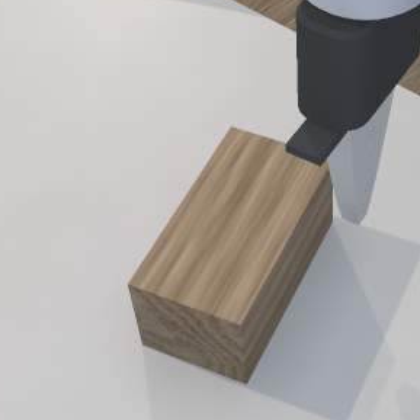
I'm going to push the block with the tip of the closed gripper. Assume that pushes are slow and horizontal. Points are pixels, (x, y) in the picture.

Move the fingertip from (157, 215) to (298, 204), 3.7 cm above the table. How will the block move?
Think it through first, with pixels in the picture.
In the picture, it goes mostly right.
The center of mass is at (238, 250). Projected to the push's height, it's at (237, 240).
The push's line passes above the center of mass.
Pushing right, above the center of mass, turns it clockwise.
Answer: It slides, and turns clockwise by about 40° (seen from above).
